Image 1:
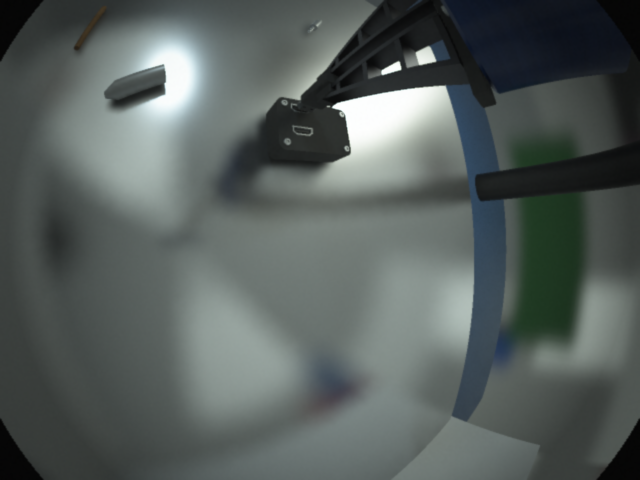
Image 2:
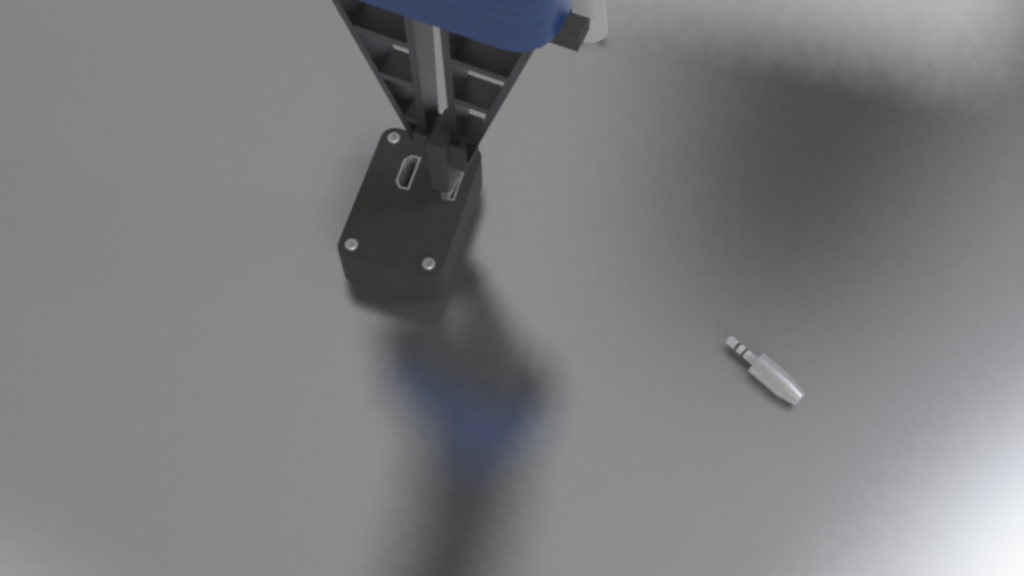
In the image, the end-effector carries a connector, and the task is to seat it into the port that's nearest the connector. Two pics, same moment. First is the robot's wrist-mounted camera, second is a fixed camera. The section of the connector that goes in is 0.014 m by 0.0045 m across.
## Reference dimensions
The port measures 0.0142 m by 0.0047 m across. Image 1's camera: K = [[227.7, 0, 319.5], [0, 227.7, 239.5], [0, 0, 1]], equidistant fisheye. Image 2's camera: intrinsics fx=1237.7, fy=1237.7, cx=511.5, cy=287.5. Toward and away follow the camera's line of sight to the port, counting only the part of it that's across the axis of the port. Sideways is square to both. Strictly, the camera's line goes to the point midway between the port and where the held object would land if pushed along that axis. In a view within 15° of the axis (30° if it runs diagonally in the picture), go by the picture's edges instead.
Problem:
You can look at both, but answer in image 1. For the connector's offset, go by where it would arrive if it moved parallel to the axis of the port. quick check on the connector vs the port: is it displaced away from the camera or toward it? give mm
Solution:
away from the camera, 2 mm
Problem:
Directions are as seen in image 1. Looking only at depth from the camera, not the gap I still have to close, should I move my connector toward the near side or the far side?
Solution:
Toward the near side.
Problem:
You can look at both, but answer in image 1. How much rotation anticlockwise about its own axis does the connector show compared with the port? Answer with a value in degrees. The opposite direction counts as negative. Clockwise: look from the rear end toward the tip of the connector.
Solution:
-7
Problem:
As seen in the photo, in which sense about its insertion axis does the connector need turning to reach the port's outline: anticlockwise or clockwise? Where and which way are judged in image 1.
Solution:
anticlockwise
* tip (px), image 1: [305, 108]
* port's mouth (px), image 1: [300, 108]
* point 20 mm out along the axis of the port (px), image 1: [315, 95]
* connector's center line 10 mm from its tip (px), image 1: [312, 101]
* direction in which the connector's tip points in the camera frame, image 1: [-0.55, 0.00, 0.83]
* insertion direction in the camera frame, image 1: [-0.55, 0.00, 0.83]
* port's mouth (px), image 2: [452, 182]
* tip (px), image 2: [450, 185]
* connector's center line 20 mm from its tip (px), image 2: [447, 157]
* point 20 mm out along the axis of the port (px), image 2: [449, 154]
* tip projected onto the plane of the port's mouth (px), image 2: [450, 188]
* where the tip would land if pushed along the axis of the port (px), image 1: [303, 109]
